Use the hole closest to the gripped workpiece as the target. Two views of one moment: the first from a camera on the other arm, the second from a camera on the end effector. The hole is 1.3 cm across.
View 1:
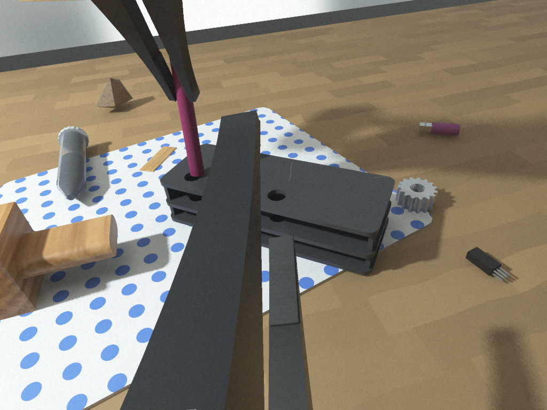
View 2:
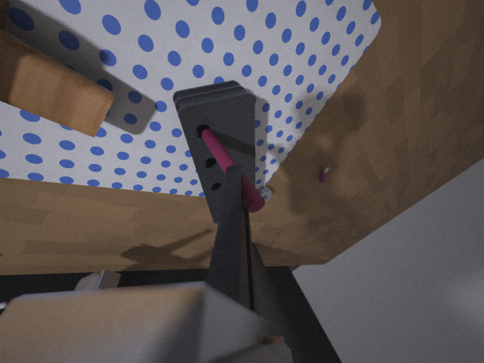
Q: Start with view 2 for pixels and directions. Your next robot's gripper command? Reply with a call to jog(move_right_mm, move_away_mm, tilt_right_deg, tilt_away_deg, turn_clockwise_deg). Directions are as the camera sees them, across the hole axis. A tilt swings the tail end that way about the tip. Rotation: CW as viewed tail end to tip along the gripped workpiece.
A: jog(-2.0, -3.3, -5, -1, 0)

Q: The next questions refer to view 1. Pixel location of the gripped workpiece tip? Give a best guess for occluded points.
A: [197, 173]

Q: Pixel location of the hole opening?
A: [192, 176]

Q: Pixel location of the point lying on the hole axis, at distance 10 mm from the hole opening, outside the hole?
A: [190, 165]

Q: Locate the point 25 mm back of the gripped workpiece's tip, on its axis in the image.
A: [192, 142]

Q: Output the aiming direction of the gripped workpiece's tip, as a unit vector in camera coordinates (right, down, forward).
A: [0.03, 0.83, 0.55]

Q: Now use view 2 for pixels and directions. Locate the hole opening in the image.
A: [203, 131]

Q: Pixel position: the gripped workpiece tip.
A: [207, 134]

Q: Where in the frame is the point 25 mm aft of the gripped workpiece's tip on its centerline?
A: [218, 150]

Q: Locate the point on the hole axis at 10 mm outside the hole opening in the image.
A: [206, 137]

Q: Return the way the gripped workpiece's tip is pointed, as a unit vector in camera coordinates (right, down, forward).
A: [-0.44, -0.63, 0.64]

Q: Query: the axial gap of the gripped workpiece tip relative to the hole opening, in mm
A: 2

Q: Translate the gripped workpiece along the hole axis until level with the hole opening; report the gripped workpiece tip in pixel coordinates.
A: [207, 133]

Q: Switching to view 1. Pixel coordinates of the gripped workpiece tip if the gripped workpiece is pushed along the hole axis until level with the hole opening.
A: [197, 175]
